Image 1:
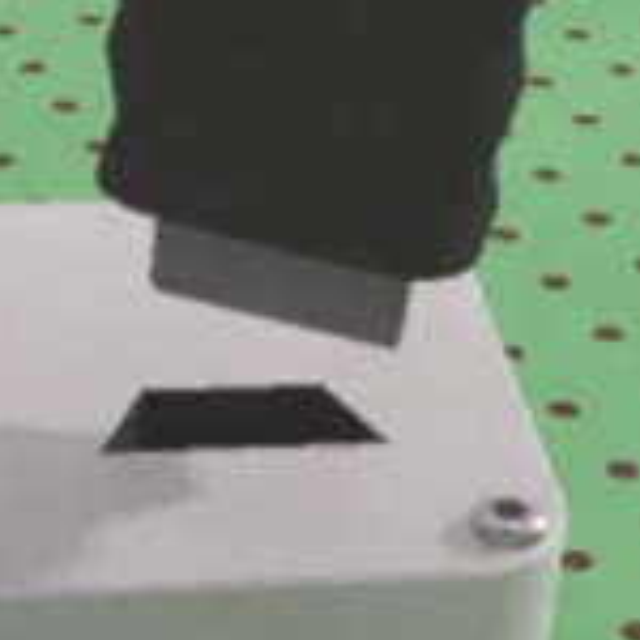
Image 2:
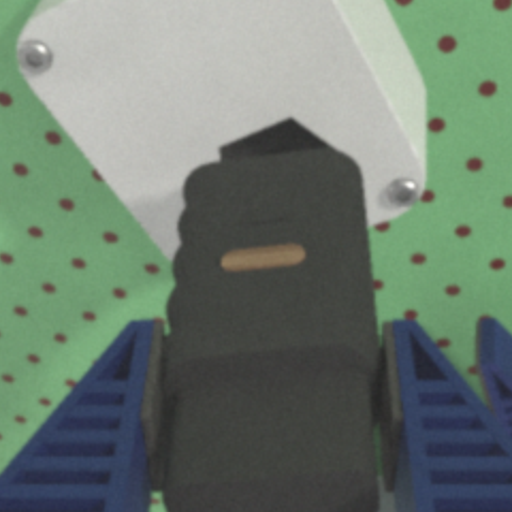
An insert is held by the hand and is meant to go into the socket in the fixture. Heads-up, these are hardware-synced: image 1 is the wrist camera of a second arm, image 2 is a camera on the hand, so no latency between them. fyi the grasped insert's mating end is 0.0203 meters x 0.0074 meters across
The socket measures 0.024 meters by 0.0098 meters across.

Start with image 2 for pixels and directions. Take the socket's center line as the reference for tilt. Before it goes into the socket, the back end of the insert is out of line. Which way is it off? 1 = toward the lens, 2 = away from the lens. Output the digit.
1

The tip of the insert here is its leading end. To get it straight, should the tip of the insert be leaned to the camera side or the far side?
Lean it 3.0° to the camera side.

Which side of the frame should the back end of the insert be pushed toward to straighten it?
Left

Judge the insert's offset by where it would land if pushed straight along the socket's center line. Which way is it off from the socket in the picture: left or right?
Right

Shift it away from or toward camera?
Away

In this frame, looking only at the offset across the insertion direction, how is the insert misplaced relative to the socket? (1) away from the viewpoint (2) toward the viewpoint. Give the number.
2

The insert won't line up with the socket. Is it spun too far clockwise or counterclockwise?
It's spun 20.6° too far clockwise.
